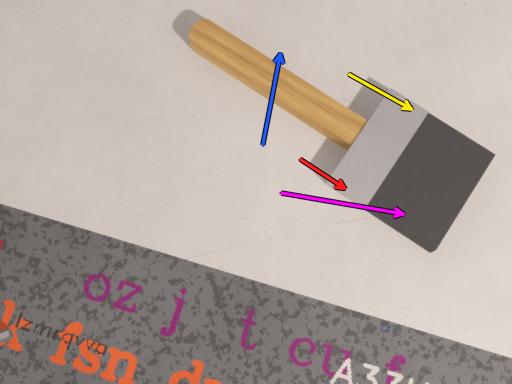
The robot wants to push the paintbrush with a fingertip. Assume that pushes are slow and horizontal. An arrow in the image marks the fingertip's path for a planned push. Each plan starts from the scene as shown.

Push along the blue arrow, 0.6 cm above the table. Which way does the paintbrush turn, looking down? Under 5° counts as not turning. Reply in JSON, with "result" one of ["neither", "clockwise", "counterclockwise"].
{"result": "clockwise"}

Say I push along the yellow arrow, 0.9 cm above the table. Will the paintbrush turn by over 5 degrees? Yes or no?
Yes
